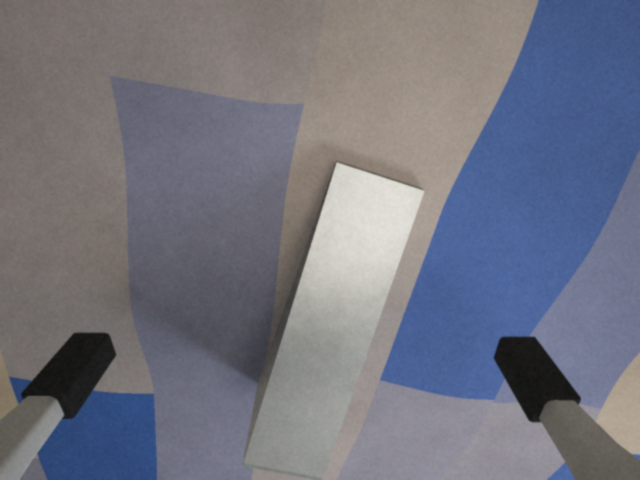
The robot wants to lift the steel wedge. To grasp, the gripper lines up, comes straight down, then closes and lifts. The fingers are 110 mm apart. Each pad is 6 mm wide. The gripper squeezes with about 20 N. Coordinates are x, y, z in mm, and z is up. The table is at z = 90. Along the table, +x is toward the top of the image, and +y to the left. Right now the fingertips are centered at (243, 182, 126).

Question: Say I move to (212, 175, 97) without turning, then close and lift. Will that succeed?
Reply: Yes

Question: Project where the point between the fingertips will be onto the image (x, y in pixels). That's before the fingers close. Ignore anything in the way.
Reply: (327, 352)

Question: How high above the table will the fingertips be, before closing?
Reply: 7 mm

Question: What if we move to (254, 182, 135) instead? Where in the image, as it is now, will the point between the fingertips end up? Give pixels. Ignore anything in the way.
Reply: (303, 342)

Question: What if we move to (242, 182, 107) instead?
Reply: (307, 309)
